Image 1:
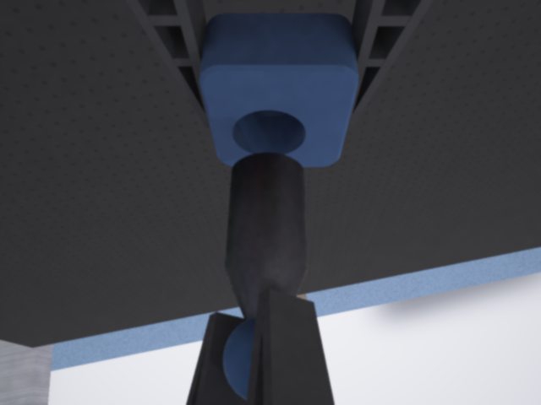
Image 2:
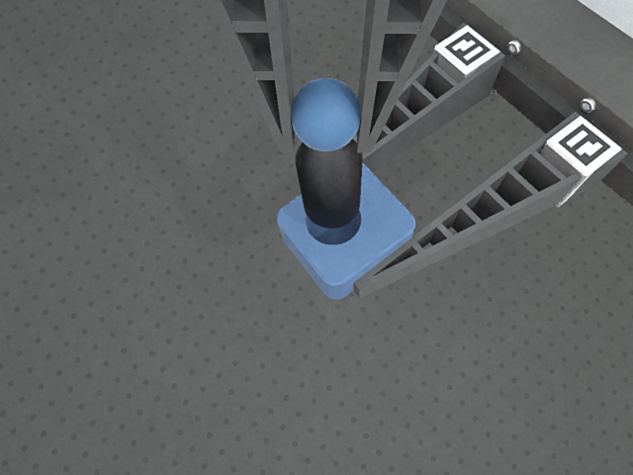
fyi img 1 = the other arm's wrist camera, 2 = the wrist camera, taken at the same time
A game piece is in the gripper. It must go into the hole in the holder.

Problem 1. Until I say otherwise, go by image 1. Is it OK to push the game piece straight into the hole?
Yes. It's lined up and straight, so push it straight in.
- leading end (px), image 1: (268, 172)
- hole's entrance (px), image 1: (269, 135)
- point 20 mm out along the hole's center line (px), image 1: (267, 209)
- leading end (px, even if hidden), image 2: (331, 203)
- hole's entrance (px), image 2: (333, 219)
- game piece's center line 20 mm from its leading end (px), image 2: (329, 166)
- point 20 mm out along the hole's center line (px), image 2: (331, 187)
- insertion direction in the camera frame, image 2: [0.05, 0.38, 0.92]
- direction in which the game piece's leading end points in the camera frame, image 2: [0.05, 0.38, 0.92]
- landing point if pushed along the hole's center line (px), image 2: (332, 219)
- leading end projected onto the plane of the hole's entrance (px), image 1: (268, 135)
